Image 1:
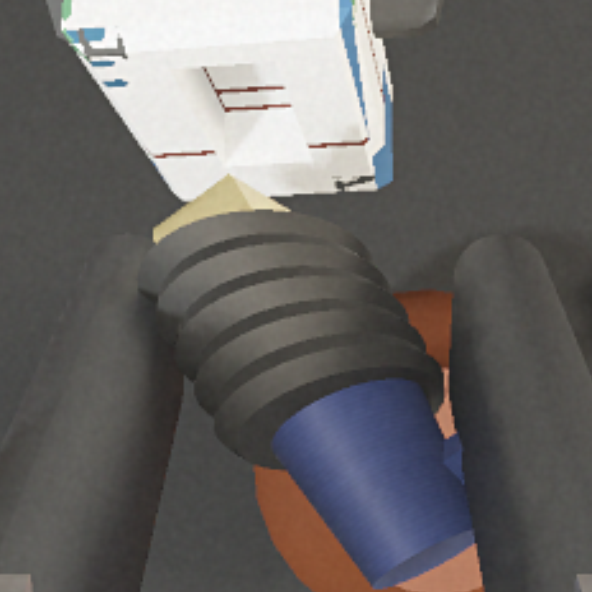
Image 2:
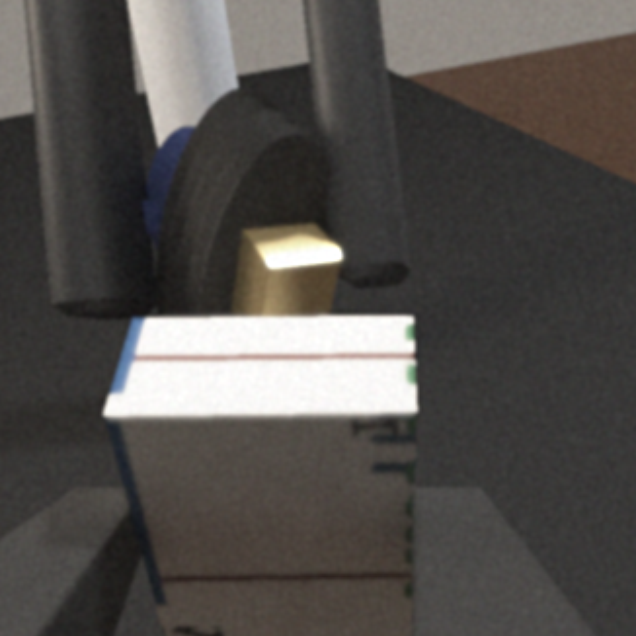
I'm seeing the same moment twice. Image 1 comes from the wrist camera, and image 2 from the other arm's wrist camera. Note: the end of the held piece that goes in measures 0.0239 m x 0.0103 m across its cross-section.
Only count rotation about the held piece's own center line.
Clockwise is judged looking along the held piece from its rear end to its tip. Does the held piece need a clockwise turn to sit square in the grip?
yes
